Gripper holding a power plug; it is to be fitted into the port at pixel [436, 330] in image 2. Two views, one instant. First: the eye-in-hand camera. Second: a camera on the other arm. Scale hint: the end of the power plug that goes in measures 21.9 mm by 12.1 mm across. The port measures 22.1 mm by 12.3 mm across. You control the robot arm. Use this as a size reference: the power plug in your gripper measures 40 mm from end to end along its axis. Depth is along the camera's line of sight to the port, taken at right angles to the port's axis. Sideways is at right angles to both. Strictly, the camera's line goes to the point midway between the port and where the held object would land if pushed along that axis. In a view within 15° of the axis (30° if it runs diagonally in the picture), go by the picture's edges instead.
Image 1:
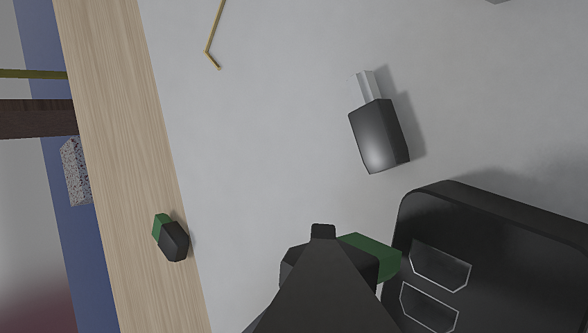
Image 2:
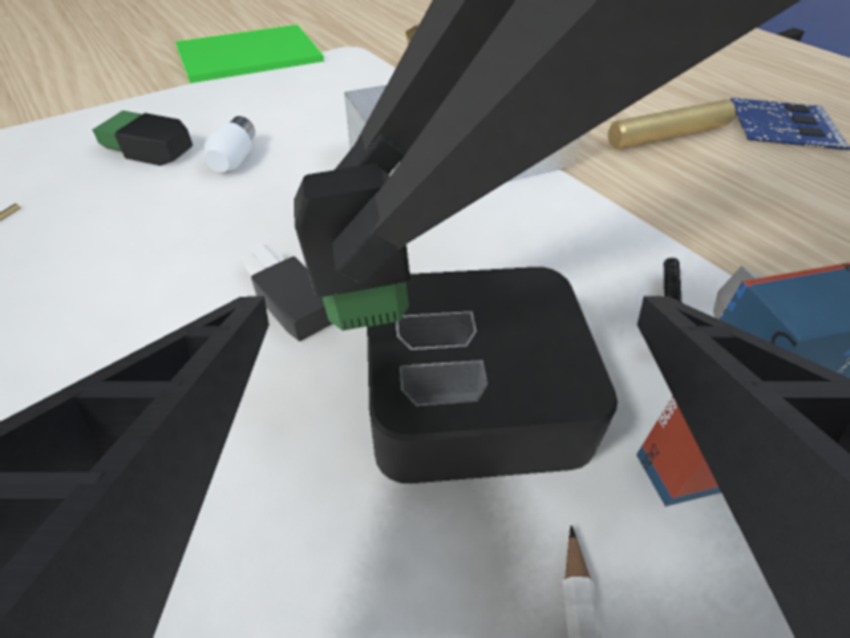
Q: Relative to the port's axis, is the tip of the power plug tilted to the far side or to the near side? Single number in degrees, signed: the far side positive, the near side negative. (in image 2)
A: -1
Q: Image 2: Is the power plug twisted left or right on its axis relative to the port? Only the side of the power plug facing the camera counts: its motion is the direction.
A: right
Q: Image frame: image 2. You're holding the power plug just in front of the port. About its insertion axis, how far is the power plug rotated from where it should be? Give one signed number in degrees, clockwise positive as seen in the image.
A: -5°
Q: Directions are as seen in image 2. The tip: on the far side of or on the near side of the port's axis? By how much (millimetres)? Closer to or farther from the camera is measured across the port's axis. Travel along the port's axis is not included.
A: near side, 2.2 mm
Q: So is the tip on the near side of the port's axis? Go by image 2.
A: yes
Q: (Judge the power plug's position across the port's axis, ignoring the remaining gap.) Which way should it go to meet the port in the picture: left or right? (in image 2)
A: Right
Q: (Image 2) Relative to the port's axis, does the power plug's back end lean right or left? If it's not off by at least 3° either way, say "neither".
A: left
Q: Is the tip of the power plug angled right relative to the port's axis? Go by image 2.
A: yes
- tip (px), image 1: (376, 255)
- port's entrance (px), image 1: (436, 266)
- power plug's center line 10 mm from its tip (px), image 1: (359, 262)
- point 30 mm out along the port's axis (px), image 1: (393, 295)
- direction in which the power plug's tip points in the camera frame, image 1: [0.75, -0.08, 0.66]
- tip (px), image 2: (368, 310)
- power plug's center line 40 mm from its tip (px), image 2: (342, 182)
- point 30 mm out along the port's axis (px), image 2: (439, 250)
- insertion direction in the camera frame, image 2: [-0.01, 0.68, 0.73]
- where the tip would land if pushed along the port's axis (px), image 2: (371, 337)
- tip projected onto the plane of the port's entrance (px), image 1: (392, 248)
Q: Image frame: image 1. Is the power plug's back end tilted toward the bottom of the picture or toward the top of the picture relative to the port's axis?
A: up
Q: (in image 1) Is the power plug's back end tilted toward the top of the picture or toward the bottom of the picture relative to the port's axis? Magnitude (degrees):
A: up, 4°
